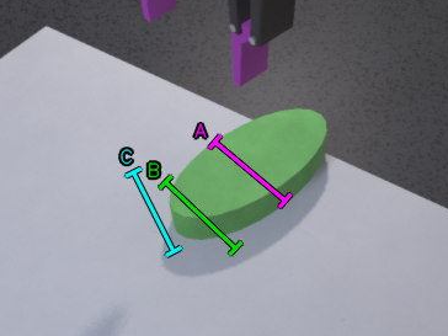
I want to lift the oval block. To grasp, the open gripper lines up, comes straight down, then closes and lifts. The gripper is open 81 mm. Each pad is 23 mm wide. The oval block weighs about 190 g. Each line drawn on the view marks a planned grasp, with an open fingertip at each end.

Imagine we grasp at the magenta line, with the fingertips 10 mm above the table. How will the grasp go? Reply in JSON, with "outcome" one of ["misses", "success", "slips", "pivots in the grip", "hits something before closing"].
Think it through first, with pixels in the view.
Open fingertips: [214, 141] and [285, 200]
Way in: clear.
The fingers overlap it by 18 mm from their tips.
Width at the pads: 65 mm
Once gripped, the pads press on it head-on.
Weight: about 190 g
Center of mass: [252, 170], 1 mm horizontally from the middle of where it's gripped
The pads can hold that.
Answer: {"outcome": "success"}
